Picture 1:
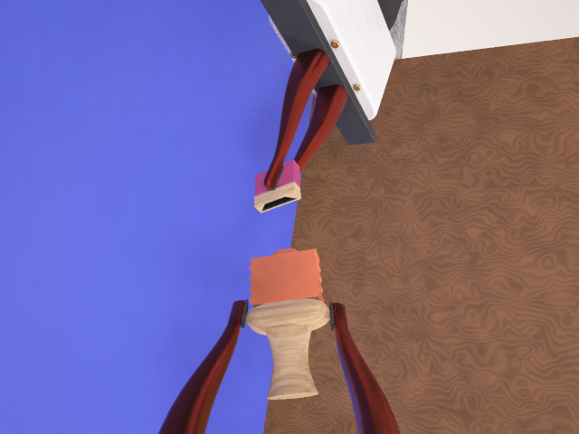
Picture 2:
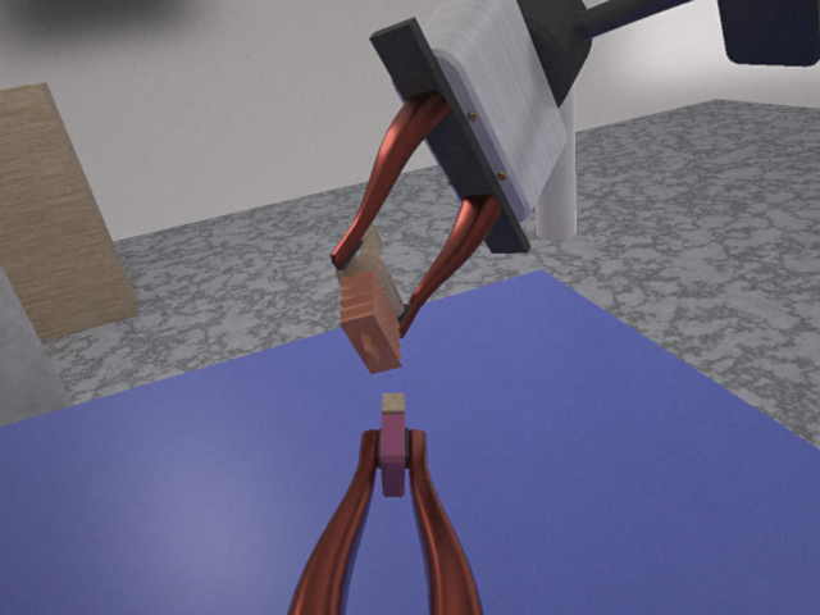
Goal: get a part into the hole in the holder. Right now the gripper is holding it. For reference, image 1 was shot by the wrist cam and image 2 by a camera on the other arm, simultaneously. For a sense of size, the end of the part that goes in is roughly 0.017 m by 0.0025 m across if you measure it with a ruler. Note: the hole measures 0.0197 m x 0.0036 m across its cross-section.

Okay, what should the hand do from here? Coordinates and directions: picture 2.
Swing the part's back end 4° right, pivoting on its tip. Twist it 17° counterclockwise, as seen from its back end. Move the part 8.5 mm right and 0.7 mm toward the camera. Then push it straight in.
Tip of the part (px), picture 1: (284, 249)
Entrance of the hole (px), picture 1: (276, 202)
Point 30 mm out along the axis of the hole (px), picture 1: (275, 251)
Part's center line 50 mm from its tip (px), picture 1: (289, 349)
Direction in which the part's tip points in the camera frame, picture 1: [-0.05, -0.82, 0.57]
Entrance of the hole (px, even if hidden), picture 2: (394, 414)
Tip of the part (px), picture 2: (372, 358)
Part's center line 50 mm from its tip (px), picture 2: (370, 265)
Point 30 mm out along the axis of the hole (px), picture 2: (395, 346)
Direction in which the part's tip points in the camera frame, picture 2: [0.06, 0.73, -0.68]
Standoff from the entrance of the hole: 24.5 mm
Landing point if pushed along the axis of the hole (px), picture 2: (369, 415)
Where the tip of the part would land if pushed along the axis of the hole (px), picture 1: (284, 211)
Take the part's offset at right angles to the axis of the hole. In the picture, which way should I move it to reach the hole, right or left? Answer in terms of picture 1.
left
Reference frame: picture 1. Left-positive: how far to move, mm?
4.3 mm
